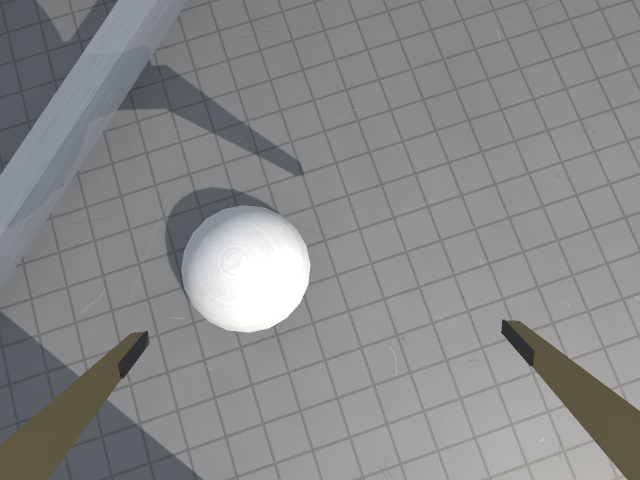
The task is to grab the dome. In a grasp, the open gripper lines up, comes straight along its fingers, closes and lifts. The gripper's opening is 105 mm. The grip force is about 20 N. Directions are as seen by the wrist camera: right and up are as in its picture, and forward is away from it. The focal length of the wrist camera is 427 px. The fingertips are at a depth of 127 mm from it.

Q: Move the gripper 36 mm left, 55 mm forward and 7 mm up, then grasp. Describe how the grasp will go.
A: The fingers miss it, and close on air.

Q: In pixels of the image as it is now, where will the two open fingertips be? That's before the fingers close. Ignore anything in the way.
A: (116, 290) and (361, 282)

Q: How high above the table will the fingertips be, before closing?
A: 33 mm

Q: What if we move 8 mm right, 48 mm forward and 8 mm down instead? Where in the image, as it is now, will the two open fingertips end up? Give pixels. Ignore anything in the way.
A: (214, 330) and (470, 322)
